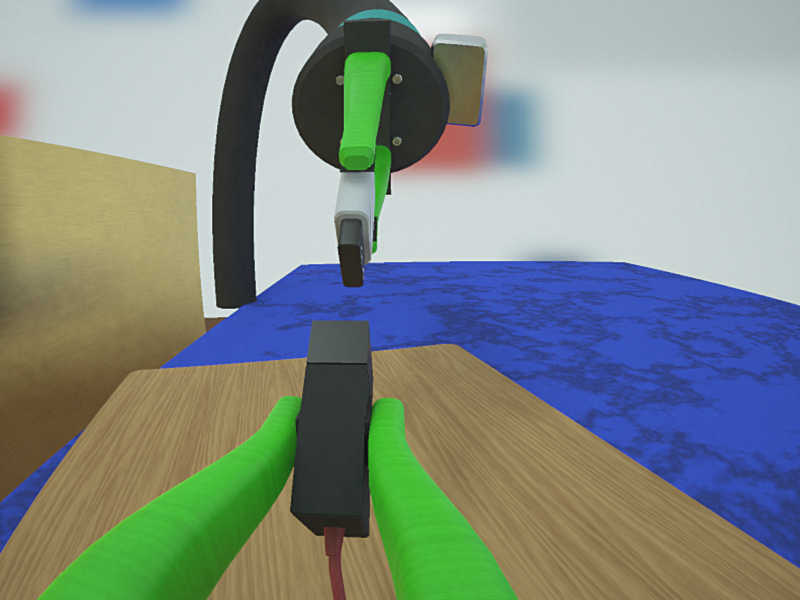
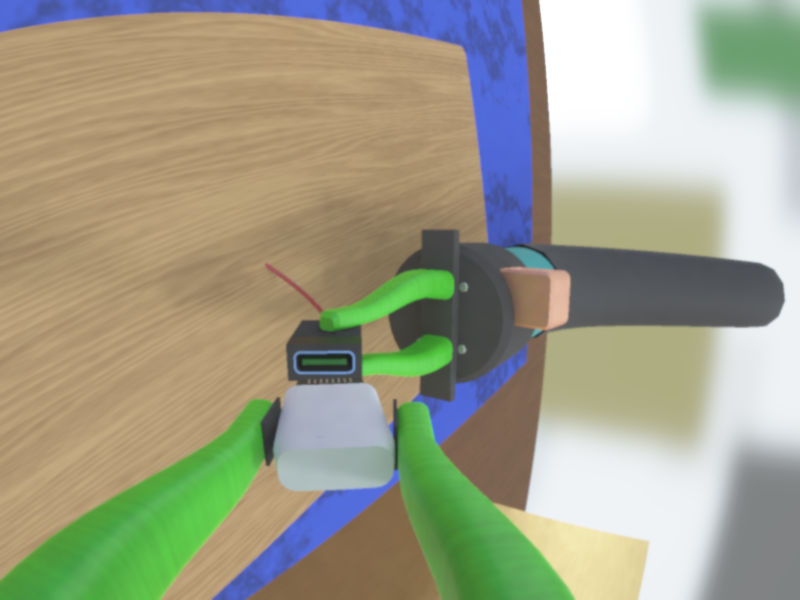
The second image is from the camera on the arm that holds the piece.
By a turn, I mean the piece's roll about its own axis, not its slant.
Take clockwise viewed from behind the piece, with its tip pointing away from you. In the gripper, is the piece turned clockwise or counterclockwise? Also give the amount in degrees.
0°

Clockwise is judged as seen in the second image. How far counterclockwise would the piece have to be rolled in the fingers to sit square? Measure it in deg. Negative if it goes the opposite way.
0
